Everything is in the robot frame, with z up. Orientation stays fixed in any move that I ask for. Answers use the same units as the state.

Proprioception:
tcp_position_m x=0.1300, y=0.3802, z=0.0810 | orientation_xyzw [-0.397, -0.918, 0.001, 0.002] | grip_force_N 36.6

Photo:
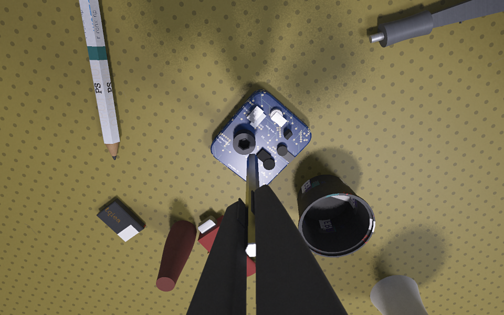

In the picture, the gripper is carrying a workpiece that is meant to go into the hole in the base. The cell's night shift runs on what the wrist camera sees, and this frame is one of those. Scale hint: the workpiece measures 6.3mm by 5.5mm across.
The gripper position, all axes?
x=0.1300, y=0.3802, z=0.0810
